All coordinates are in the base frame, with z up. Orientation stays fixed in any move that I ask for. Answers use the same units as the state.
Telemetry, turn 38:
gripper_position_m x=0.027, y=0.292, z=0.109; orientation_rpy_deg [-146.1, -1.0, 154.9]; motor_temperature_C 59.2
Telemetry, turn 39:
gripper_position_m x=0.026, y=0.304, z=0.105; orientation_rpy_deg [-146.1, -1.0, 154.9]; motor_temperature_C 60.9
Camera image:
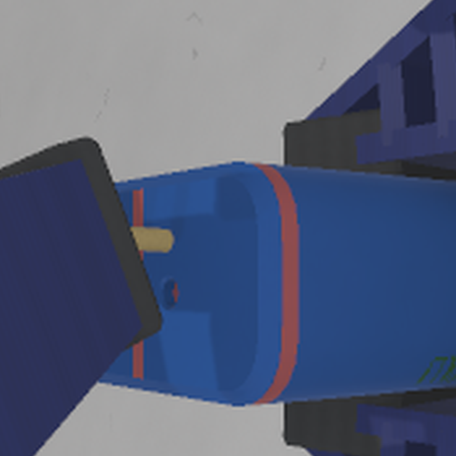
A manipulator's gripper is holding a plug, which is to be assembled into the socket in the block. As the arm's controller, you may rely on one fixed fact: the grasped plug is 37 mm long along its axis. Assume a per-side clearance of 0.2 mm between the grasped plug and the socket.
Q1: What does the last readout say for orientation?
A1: [-146.1, -1.0, 154.9]
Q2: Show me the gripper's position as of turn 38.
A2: x=0.027, y=0.292, z=0.109
